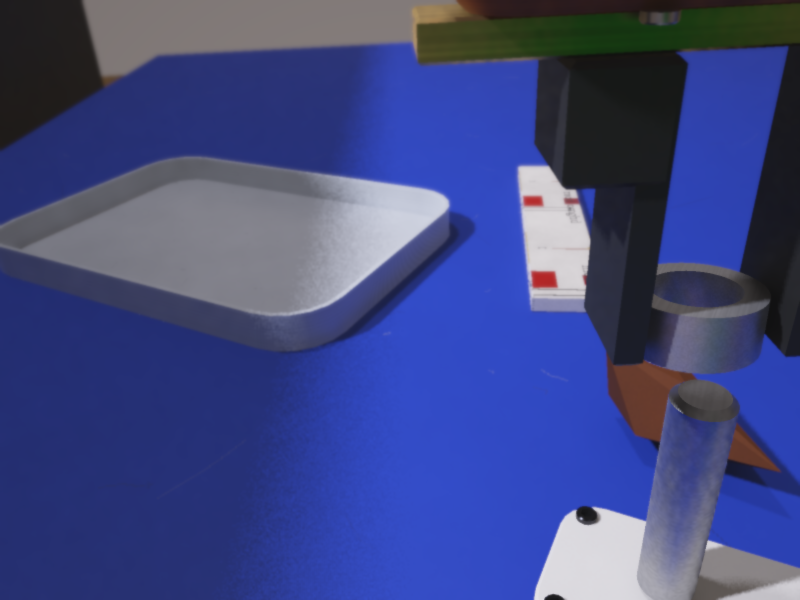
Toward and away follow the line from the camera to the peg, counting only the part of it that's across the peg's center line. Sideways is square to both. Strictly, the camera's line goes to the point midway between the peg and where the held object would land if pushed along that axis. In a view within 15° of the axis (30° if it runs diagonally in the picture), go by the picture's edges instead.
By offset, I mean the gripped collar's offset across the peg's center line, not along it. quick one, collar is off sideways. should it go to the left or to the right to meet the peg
to the right
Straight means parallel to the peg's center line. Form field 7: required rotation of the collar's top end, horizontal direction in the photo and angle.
Right, 3°
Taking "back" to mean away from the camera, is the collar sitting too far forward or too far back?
too far forward
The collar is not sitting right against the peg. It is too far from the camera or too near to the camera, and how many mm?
Too near to the camera, by 2.5 mm.
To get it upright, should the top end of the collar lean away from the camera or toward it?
toward
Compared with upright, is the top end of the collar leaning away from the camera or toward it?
away
